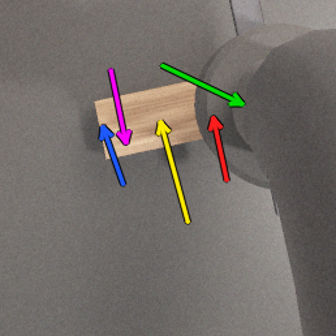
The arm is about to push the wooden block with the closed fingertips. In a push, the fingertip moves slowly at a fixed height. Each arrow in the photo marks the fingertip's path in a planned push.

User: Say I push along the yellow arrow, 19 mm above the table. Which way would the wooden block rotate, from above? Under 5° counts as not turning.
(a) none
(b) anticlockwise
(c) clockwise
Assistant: a
